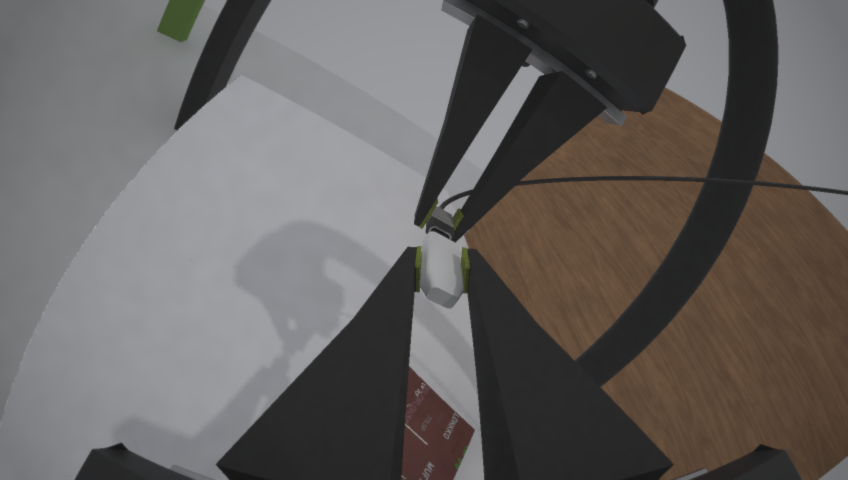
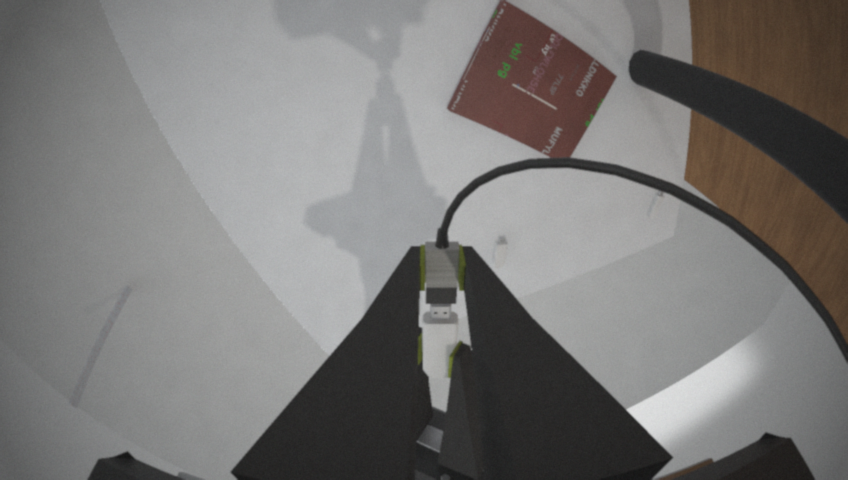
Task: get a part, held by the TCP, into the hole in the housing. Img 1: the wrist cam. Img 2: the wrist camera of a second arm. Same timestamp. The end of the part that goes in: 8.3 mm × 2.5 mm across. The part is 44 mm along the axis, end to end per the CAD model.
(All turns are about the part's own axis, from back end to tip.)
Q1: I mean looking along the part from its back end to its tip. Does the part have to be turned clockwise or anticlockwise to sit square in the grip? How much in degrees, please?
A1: 28 degrees anticlockwise
